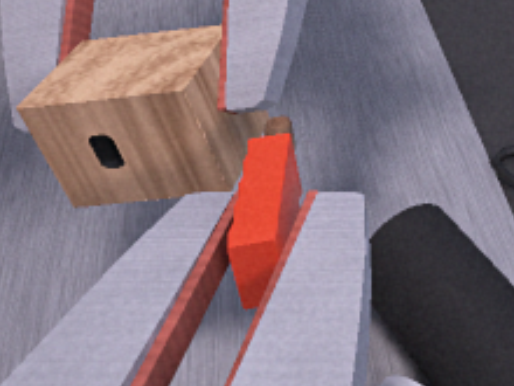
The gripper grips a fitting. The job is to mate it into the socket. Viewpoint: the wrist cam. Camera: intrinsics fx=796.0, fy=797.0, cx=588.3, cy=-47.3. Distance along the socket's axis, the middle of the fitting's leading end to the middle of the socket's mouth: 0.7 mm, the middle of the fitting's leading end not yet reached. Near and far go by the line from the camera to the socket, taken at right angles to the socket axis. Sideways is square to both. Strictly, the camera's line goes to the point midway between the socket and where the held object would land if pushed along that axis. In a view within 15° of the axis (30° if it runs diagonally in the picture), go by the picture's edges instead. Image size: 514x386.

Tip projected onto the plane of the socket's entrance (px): x=282, y=130

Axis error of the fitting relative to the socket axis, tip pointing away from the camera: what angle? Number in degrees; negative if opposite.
10.4
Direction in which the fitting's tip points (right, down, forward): [-0.24, -0.41, 0.88]

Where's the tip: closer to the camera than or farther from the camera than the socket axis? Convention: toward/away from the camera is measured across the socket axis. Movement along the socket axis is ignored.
Closer
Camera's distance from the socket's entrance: 16.8 cm
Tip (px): x=281, y=133

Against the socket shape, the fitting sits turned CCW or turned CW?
CW

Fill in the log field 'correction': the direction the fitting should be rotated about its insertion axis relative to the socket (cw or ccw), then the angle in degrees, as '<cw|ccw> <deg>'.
ccw 7.4

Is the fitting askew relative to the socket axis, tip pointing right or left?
Left

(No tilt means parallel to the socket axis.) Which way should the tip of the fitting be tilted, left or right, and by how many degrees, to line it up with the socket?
Right, 9.8 degrees
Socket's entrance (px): x=106, y=151

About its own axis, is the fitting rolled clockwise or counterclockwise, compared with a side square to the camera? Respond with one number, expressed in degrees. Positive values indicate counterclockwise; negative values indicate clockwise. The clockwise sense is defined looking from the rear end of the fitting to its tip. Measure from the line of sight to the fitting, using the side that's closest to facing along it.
16.3
